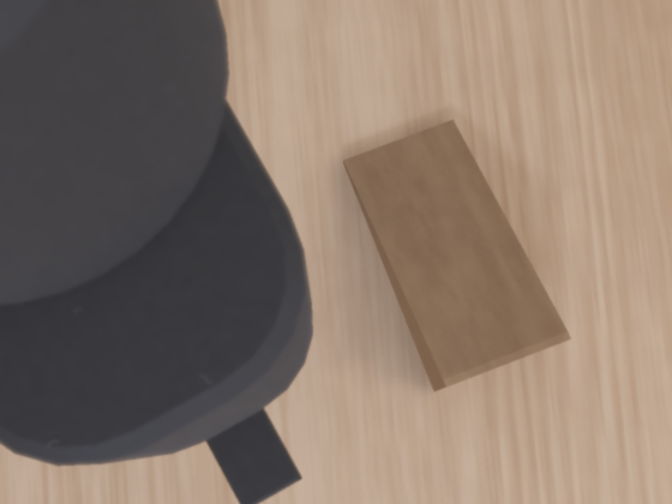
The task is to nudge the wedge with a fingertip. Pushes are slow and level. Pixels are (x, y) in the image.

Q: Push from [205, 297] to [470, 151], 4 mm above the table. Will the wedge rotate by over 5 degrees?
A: Yes.

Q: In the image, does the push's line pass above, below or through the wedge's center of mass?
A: Above it

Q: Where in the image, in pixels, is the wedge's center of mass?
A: [459, 279]

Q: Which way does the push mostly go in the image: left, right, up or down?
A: right
